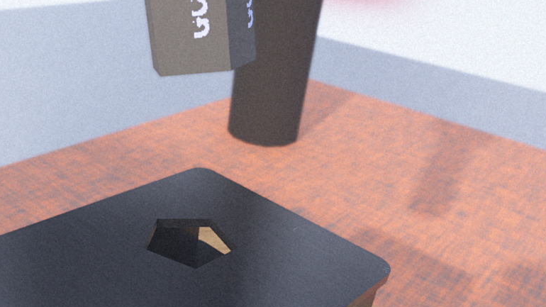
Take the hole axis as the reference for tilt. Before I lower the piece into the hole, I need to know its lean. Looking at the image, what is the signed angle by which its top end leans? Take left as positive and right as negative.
11°
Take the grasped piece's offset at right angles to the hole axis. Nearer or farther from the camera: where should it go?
farther
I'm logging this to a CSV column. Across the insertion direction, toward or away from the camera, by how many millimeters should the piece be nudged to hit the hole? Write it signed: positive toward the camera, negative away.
-0.9
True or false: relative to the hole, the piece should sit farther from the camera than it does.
True
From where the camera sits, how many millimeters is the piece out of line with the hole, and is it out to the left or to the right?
0.8 mm, to the left
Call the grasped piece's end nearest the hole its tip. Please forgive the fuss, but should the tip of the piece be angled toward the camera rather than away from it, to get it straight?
No
